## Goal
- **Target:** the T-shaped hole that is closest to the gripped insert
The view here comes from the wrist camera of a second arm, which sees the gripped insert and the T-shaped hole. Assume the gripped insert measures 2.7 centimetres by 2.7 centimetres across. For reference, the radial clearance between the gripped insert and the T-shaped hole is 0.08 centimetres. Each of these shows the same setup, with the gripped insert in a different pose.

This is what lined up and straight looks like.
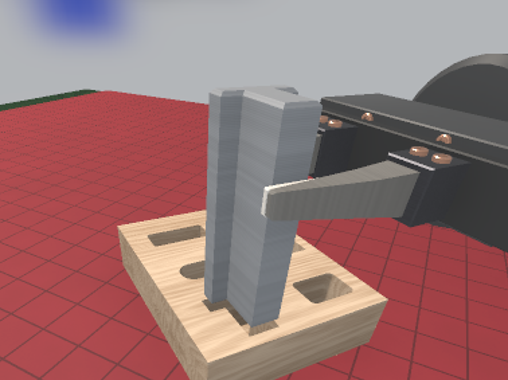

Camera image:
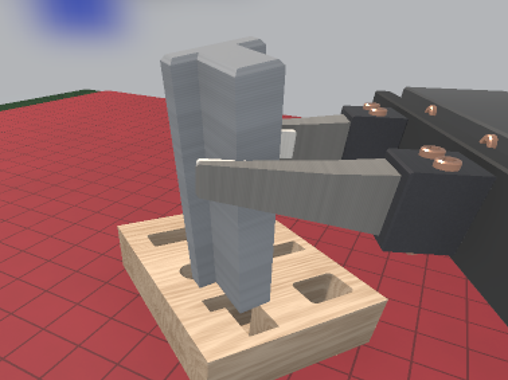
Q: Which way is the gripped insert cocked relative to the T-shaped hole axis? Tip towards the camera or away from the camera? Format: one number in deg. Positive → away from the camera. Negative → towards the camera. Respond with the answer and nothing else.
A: +8
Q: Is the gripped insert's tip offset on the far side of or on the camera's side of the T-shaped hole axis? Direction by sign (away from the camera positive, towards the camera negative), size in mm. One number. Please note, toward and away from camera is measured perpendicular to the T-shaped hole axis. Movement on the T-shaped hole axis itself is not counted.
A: -3
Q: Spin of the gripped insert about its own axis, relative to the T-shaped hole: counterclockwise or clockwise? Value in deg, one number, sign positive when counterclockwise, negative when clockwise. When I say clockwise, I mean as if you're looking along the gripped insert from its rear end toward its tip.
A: -1
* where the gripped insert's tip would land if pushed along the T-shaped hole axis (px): (235, 313)
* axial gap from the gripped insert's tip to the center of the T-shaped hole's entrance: 13 mm

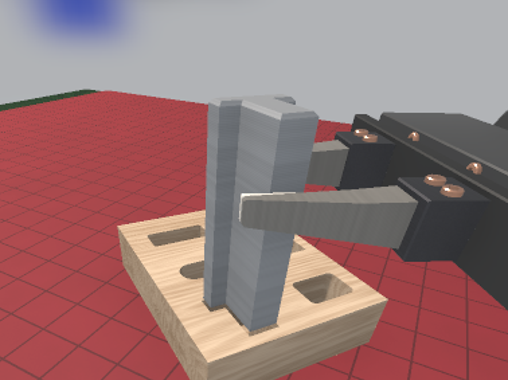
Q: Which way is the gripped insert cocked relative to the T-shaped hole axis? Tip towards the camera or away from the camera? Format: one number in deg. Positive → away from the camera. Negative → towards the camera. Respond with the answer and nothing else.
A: 0
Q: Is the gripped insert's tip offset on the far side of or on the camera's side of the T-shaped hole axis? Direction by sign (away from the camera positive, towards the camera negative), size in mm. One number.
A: 0
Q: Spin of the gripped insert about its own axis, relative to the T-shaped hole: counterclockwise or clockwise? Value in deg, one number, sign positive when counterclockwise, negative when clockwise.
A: 0
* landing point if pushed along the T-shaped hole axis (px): (245, 310)
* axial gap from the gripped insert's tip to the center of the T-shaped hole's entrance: 0 mm

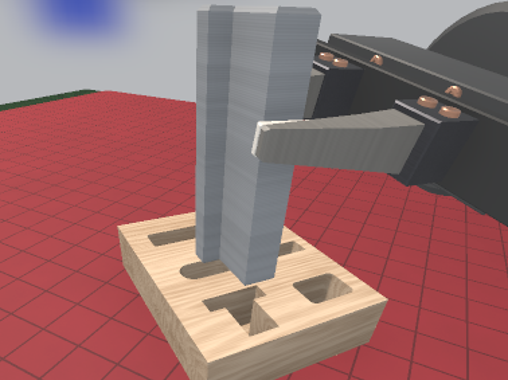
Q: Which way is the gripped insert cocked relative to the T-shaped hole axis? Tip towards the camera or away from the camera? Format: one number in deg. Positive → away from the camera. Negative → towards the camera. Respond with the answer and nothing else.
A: 0
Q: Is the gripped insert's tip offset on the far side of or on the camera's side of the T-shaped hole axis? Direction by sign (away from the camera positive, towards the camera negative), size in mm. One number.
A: +2
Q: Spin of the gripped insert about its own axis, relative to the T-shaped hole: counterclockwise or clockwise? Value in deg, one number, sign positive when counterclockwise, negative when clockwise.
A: -1
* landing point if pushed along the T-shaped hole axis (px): (236, 307)
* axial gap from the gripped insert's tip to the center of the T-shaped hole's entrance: 21 mm
